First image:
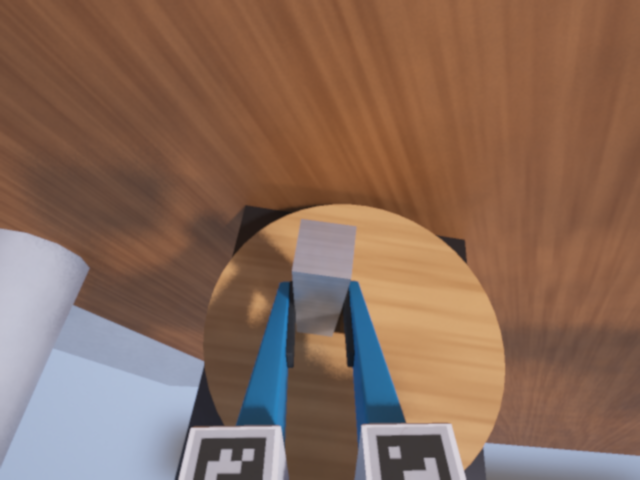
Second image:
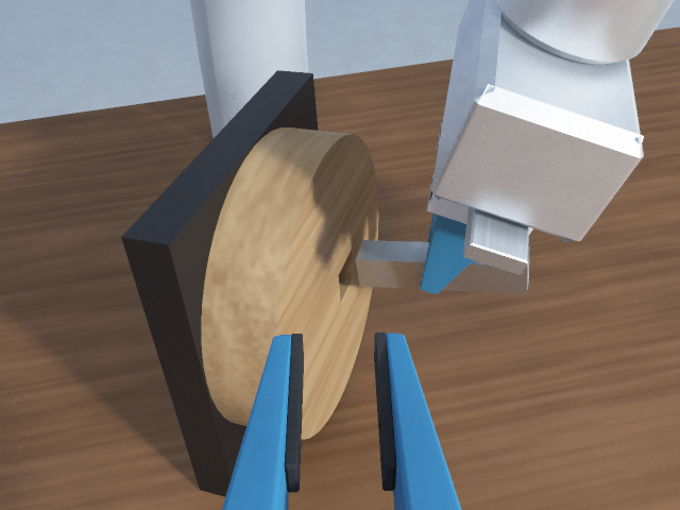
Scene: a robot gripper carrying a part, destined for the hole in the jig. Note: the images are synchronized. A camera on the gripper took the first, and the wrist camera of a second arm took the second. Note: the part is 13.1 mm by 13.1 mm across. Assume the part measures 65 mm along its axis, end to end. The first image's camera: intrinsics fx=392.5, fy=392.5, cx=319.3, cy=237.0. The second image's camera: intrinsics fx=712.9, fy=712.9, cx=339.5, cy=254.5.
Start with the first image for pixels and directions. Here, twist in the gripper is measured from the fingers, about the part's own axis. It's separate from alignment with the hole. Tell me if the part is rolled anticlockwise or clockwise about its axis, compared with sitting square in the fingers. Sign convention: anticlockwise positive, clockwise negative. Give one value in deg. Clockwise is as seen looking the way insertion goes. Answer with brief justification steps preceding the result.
Across its tip, its midline runs from (299,314) to (334,319)
Square in the fingers, that would run from (299,317) to (334,316)
So it's rolled about 8° clockwise
Answer: -8

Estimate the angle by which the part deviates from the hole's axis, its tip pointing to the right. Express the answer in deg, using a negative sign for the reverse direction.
2

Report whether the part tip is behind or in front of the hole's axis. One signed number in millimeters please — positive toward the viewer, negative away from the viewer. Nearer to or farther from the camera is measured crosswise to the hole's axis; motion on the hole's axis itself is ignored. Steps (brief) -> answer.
The first image: tip at (316,316), hole at (330,312)
The second image: tip at (361,263), hole at (346,278)
Let g be the gap along the axis, d the offset away from the first image's camera, and s the offset to the right in the first image
s ≈ -4.3 mm
In the first image it looks -3.6 mm out along the axis: 0.36 g + 0.93 d + 0.04 s = -3.6
In the second image it looks 5.1 mm out along the axis: 0.96 g + 0.13 d - 0.24 s = 5.1
Solving: g = 5.0 mm, d = -5.6 mm
Answer: 5.6

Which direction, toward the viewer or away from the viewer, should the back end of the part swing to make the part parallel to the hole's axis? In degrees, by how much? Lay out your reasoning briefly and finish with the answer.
If it were straight, the part would be seen about 20° from end-on
It's seen about 14° from end-on
Its back end leans 20 - 14 = 6° toward the viewer, so its tip points away from the viewer
Answer: 6° away
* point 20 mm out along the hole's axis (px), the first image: (338,292)
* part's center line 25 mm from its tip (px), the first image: (319,297)
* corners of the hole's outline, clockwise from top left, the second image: (351,252), (352,280), (341,304), (339,275)
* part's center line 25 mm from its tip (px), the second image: (423,265)
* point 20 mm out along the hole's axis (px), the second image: (394,286)
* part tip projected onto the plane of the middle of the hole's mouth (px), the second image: (349,261)
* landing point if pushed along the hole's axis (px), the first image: (315,321)
